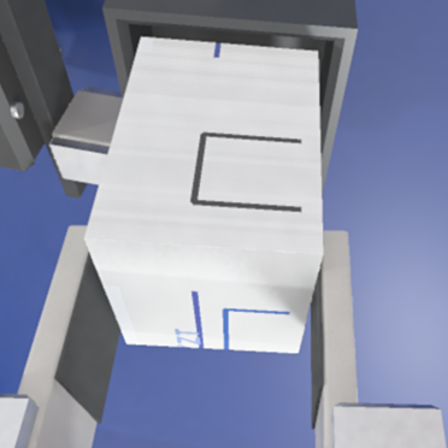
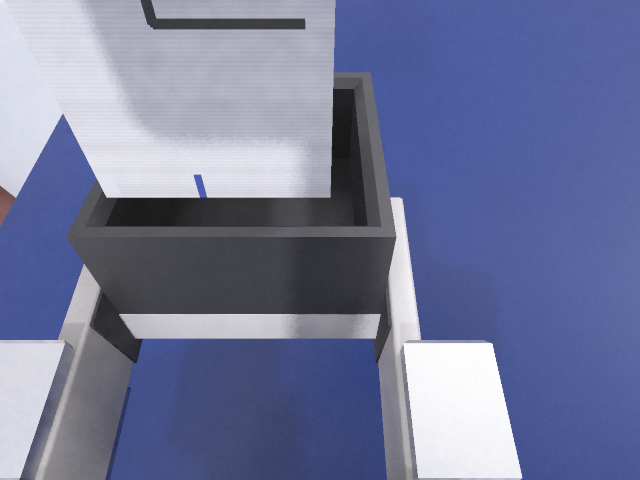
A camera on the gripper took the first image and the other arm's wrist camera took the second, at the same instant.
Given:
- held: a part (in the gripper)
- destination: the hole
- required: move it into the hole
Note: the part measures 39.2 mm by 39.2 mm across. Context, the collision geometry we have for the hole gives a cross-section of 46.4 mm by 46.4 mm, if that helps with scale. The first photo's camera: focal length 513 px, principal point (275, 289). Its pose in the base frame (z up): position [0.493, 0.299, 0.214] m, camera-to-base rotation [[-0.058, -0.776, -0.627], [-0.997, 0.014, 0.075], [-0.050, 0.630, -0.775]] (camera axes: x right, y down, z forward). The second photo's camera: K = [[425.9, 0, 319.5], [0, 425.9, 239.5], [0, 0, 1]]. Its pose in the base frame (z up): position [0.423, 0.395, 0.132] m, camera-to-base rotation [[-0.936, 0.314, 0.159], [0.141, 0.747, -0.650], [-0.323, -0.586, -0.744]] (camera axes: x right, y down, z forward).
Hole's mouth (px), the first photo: (231, 121)
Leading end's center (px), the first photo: (230, 115)
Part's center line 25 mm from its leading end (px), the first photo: (222, 189)
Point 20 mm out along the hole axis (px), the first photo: (225, 177)
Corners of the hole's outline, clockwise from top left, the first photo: (126, 28), (334, 45), (309, 188), (154, 177)
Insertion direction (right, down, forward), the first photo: [0.03, -0.85, 0.53]
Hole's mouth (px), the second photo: (249, 138)
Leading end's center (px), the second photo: (233, 132)
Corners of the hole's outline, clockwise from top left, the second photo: (164, 81), (354, 81), (368, 218), (100, 218)
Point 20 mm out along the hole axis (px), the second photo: (234, 41)
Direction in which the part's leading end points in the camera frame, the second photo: [0.00, 0.66, 0.75]
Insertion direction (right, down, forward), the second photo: [0.00, 0.66, 0.75]
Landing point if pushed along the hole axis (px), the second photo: (234, 138)
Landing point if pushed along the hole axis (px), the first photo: (231, 111)
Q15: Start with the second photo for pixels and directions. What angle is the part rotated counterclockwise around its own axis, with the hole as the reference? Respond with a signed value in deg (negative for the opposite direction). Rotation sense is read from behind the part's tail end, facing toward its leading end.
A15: 0
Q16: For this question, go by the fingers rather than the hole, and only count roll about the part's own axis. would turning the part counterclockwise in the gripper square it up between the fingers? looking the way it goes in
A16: yes
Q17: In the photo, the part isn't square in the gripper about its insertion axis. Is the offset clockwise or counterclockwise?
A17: Clockwise
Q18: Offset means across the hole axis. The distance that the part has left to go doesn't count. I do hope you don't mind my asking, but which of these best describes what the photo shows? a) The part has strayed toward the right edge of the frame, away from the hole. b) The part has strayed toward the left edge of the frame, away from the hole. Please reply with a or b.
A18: b
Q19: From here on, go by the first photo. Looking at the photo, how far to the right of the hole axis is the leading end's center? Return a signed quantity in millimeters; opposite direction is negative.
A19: 0
